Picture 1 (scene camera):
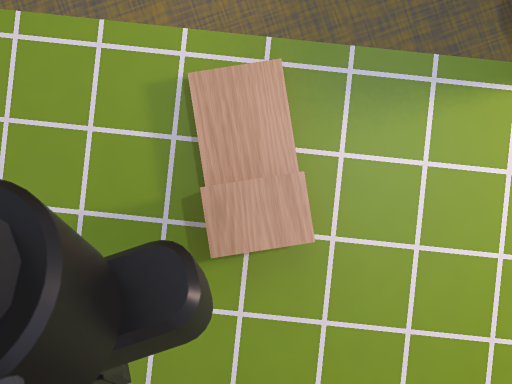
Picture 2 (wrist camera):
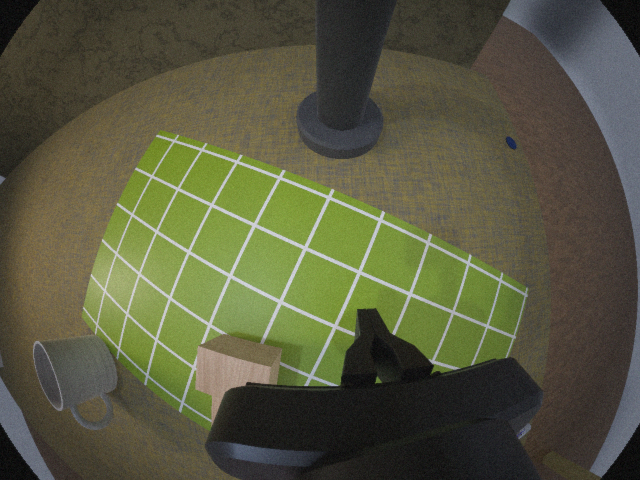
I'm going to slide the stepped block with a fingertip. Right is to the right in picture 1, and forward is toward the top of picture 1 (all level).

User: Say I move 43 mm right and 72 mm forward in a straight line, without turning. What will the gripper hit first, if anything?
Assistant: Nothing
